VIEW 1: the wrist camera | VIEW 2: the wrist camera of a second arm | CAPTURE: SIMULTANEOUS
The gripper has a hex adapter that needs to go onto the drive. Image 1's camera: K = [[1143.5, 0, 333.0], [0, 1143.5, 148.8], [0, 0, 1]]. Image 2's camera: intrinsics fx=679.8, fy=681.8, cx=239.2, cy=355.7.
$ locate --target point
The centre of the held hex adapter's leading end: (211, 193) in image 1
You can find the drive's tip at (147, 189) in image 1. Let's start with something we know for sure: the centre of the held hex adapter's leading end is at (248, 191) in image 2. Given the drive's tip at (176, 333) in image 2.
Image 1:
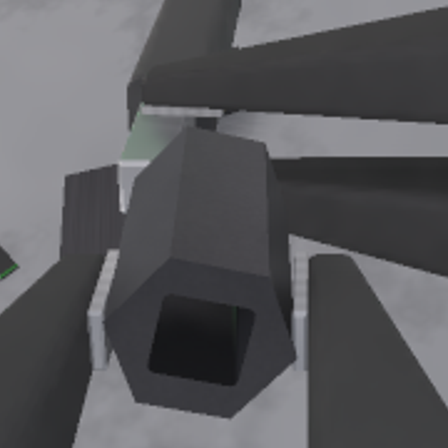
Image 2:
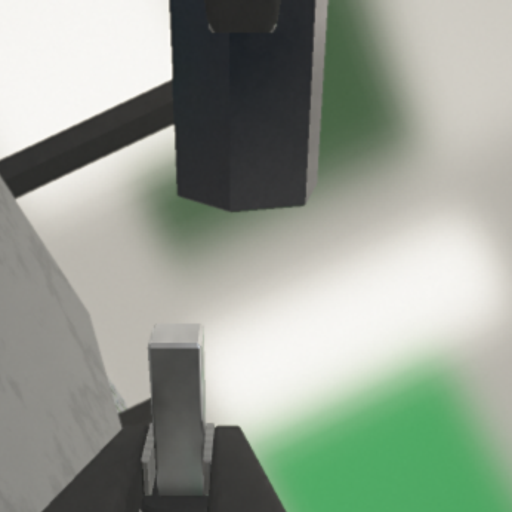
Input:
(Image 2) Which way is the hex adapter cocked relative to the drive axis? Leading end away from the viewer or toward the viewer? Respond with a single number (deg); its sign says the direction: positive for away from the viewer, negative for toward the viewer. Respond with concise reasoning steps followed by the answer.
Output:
Leading end at (248, 191)
10 mm back along its center line: (249, 119)
If it were straight, that would be at (249, 118)
The difference has a component of 0.5 px toward the viewer
At about 1.1 px/mm, that's 0.5 / 1.1 = 0.5 mm
Its back end leans asin(0.5 / 10) = 3° that way, so its leading end points away from the viewer
Answer: +3
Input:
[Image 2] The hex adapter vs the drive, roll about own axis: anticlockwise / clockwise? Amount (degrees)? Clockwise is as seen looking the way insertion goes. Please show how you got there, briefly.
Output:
Across its leading end, its midline runs from (188, 187) to (311, 196)
Matched to the drive, that would run from (185, 191) to (311, 191)
So it's rolled about 14° clockwise
Answer: 14° clockwise
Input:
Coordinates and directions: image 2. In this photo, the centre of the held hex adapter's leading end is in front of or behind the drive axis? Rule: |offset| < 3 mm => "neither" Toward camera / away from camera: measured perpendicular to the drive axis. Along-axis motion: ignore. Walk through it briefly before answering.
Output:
Image 2: leading end at (248, 191), drive at (176, 333)
Image 1: leading end at (211, 193), drive at (147, 189)
Let g be the gap along the axis, d the offset away from image 2's camera, and s the offset to the right in image 2
s ≈ 12.0 mm
In image 2 it looks 19.8 mm out along the axis: 0.91 g + 0.42 d - 0.02 s = 19.8
In image 1 it looks 8.3 mm across the axis (right is positive): -0.94 d - 0.35 s = 8.3
Solving: g = 28.2 mm, d = -13.3 mm
Answer: in front
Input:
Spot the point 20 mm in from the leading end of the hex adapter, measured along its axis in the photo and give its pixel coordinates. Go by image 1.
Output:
(206, 265)
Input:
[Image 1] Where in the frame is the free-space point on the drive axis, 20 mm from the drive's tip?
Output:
(130, 247)
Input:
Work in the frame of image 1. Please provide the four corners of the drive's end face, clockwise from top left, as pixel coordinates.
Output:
(121, 166), (172, 166), (174, 212), (124, 212)
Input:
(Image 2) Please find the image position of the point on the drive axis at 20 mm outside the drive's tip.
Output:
(171, 223)
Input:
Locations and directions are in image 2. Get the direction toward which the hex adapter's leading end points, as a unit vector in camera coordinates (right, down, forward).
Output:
[0.00, 0.87, 0.49]
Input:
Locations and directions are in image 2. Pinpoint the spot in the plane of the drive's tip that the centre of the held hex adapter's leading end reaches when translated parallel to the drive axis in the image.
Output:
(247, 366)
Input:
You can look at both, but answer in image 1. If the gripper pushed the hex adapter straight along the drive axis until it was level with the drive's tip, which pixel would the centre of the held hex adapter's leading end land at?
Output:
(225, 117)
